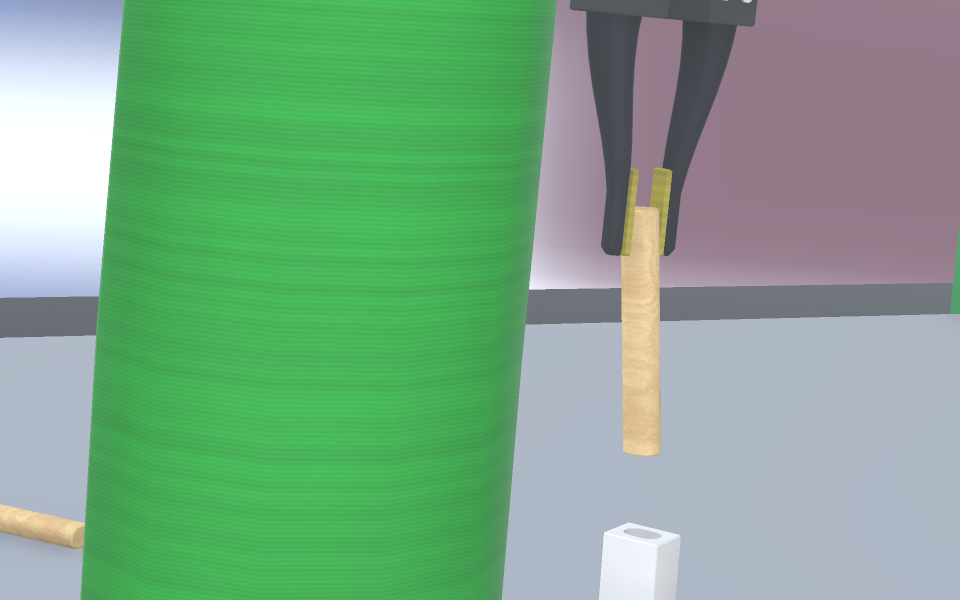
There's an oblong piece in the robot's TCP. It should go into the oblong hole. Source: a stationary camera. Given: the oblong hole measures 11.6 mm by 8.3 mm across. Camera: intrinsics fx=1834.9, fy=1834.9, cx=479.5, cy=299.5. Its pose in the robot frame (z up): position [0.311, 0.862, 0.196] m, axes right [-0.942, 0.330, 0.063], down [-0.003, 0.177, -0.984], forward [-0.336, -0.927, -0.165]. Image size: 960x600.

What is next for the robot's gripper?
Swing the oblong piece's rear end 5° to the right, pivoting on its tip. Move the oblong piece 2 mm to the right and 4 mm away from the viewer. Then push it straight in.
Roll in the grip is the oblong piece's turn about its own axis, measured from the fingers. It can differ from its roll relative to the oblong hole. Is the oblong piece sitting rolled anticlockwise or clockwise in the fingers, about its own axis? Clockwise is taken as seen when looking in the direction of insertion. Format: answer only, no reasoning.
anticlockwise
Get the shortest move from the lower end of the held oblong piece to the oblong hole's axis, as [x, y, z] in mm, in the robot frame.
[-3.5, -2.4, 0.0]
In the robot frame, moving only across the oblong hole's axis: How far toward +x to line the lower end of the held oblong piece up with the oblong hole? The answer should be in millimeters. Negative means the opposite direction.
-3
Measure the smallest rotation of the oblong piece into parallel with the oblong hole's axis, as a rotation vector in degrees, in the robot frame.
[-1, -5, 0]
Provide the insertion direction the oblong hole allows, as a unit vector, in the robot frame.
[0.00, 0.00, -1.00]
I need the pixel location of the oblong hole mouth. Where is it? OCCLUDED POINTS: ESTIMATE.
x=642, y=533
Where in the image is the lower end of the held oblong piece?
x=641, y=452
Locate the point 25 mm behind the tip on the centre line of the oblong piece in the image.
x=641, y=368
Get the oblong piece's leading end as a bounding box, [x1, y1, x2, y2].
[624, 448, 658, 456]
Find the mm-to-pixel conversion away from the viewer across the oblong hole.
1.0
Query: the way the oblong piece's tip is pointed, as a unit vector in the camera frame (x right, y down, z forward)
[0.02, 0.98, 0.18]
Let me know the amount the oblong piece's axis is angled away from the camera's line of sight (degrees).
75
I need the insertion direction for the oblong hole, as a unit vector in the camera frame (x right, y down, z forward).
[-0.06, 0.98, 0.17]
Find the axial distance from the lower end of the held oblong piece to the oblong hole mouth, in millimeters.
25
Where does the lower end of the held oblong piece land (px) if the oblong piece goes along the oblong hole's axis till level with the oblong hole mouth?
x=635, y=536
